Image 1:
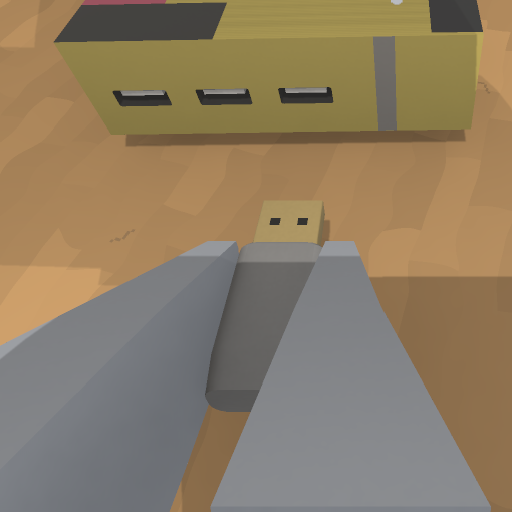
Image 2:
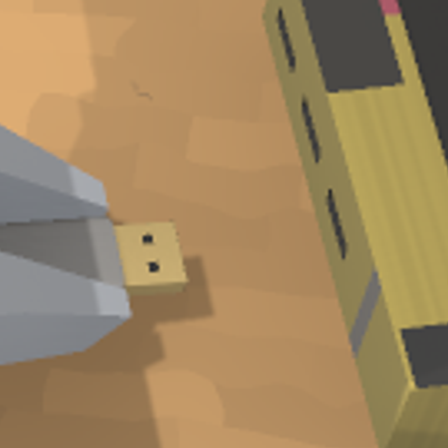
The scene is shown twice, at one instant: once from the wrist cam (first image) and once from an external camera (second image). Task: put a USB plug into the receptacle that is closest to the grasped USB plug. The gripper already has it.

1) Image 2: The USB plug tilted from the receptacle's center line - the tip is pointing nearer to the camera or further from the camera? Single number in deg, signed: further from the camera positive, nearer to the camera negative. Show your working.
If it were straight, the USB plug would be seen about 79° from end-on
It's seen about 73° from end-on
Its back end leans 79 - 73 = 6° nearer to the camera, so its tip points further from the camera
Answer: 6

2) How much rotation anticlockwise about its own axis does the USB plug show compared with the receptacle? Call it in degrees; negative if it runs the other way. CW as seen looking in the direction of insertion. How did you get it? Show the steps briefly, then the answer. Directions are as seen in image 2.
Across its tip, its midline runs from (171, 226) to (185, 287)
Matched to the receptacle, that would run from (171, 226) to (185, 286)
So it's rolled about 1° clockwise
Answer: -1

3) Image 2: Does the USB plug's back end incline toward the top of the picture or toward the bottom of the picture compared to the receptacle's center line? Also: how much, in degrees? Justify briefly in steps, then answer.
Tip at (178, 256)
20 mm back along its center line: (70, 264)
If it were straight, that would be at (69, 270)
The difference has a component of 5.5 px toward the top of the picture
At about 5.75 px/mm, that's 5.5 / 5.75 = 1.0 mm
Its back end leans asin(1.0 / 20) = 3° that way, so its tip points toward the bottom of the picture
Answer: 3° up

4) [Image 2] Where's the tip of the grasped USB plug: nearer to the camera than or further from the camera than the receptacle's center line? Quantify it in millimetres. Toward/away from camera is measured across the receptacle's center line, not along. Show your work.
Image 2: tip at (178, 256), receptacle at (336, 224)
Image 1: tip at (294, 206), receptacle at (306, 95)
Let g be the gap along the axis, d the offset away from image 2's camera, and s the offset downward in image 2
s ≈ 2.2 mm
In image 2 it looks 28.6 mm out along the axis: 0.97 g + 0.25 d = 28.6
In image 1 it looks 22.5 mm out along the axis: 0.68 g + 0.72 d + 0.14 s = 22.5
Solving: g = 28.5 mm, d = 3.9 mm
Answer: 3.9 mm further
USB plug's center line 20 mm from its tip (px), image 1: (277, 293)
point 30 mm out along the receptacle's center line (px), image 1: (288, 199)
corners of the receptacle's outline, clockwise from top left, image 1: (277, 88), (331, 87), (333, 103), (281, 104)
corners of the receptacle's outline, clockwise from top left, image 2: (330, 186), (347, 248), (343, 261), (326, 199)
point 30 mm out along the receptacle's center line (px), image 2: (173, 244)
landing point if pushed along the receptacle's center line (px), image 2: (333, 237)
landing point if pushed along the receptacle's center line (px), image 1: (310, 109)
